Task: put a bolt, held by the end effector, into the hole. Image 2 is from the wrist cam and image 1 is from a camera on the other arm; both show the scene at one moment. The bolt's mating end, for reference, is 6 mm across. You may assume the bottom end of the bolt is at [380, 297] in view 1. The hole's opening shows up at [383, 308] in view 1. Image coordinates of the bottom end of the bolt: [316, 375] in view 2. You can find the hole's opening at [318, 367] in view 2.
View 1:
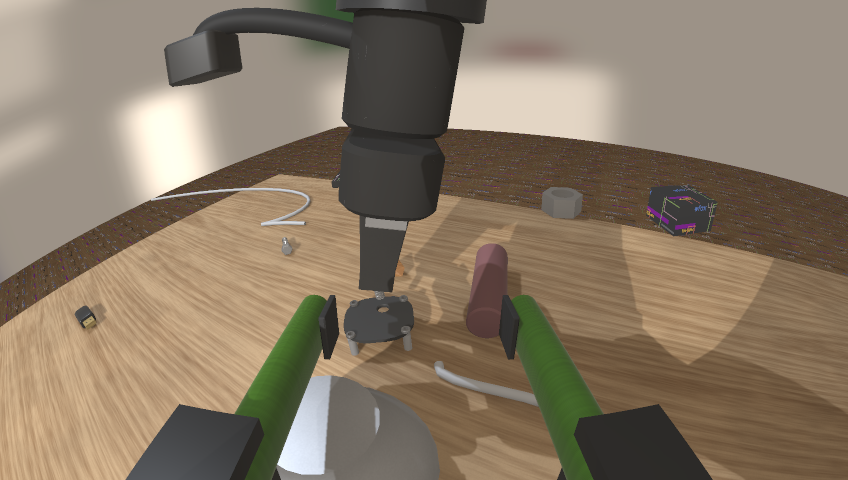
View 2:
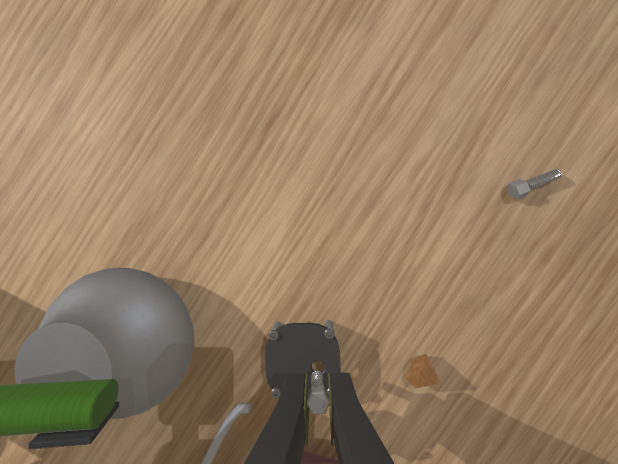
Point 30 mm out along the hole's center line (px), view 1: [376, 268]
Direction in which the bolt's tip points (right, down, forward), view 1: [0.17, 0.89, 0.43]
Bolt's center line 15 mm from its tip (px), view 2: [317, 390]
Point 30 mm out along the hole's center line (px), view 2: [317, 401]
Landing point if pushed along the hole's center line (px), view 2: [317, 366]
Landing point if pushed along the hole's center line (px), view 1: [382, 308]

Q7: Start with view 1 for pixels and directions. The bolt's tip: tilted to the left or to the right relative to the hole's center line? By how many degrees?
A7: Hard to tell from this view: somewhere between 11 degrees left and 21 degrees right. I'd look again from closer, or from another side.

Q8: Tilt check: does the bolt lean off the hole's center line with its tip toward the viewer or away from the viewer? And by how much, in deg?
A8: Hard to tell from this view: probably between 24 degrees toward and 8 degrees away. A closer look or another angle would help.

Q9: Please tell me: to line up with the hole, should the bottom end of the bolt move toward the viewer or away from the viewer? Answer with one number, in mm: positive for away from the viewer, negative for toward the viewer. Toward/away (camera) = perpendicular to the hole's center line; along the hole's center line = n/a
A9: 0.5

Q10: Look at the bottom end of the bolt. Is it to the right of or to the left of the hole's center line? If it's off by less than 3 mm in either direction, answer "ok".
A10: ok
